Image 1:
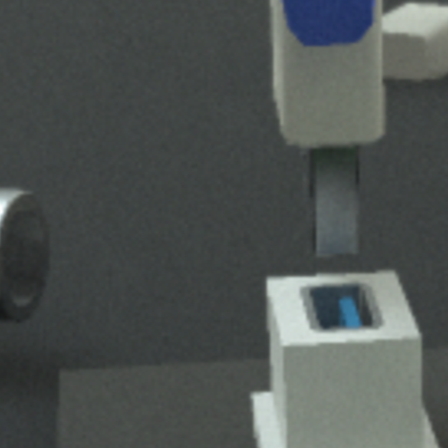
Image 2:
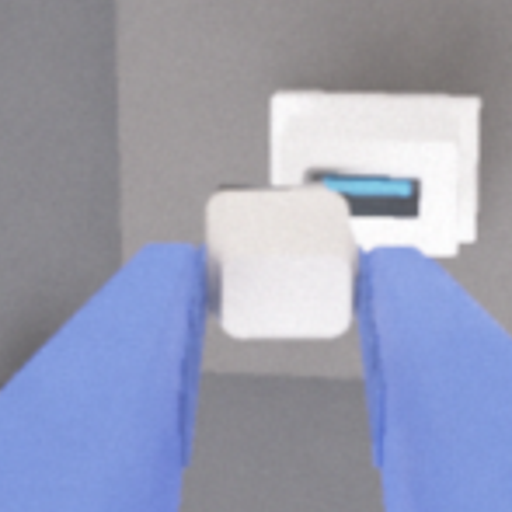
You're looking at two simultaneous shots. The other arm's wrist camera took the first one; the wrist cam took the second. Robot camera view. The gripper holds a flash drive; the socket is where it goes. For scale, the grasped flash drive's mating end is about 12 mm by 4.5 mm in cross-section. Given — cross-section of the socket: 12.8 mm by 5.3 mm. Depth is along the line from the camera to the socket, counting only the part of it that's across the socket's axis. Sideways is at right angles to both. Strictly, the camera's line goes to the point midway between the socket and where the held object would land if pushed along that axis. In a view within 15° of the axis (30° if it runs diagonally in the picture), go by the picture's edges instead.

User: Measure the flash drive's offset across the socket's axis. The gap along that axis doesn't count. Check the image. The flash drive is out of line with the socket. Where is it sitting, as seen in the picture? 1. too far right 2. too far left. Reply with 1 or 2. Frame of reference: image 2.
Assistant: 2
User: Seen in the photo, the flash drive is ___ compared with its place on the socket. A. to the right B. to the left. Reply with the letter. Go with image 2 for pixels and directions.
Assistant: B
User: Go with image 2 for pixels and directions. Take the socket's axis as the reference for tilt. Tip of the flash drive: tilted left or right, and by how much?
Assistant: Left by 9°
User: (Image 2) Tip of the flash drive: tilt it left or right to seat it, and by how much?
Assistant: Right by 9°
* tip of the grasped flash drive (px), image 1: (331, 228)
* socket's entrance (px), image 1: (341, 306)
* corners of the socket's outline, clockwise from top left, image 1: (308, 288), (361, 285), (375, 326), (319, 329)
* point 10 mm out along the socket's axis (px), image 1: (337, 207)
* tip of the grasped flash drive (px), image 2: (271, 203)
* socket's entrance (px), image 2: (365, 196)
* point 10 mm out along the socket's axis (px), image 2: (358, 220)
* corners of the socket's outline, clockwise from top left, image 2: (309, 172), (422, 175), (421, 221), (309, 217)
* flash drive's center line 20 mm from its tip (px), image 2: (280, 256)
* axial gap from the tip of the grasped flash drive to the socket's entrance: 5.0 mm
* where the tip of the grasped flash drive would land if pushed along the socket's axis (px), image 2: (277, 191)
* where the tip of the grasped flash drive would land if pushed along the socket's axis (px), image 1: (333, 275)
